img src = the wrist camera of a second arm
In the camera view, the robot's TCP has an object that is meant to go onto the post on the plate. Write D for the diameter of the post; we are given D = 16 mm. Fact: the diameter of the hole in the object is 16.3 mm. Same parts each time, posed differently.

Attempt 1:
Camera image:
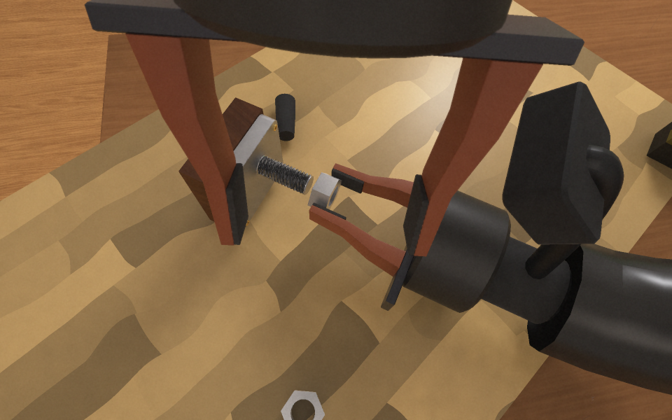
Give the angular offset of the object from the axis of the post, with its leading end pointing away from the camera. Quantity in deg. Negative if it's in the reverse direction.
0
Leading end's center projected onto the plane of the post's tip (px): [309, 185]

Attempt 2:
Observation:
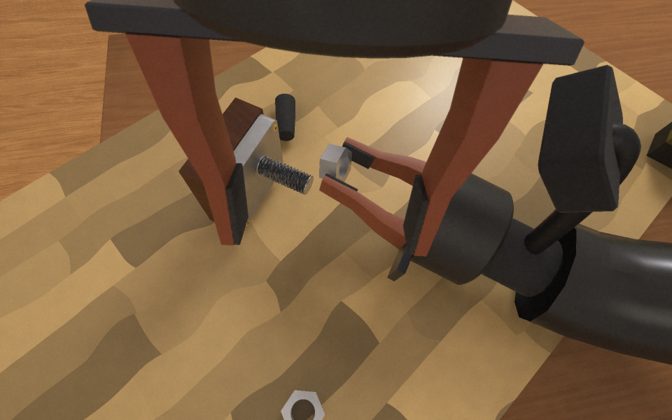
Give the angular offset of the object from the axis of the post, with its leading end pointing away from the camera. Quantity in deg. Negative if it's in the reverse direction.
13
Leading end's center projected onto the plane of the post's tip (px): [322, 160]

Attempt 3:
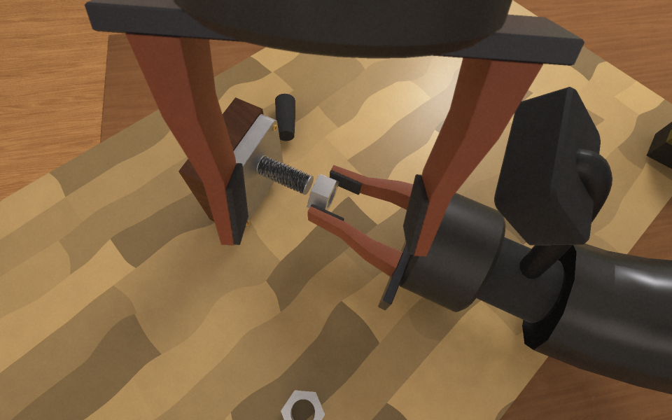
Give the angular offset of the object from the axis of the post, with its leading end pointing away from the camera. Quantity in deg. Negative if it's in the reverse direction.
-1
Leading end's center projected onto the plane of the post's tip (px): [309, 188]
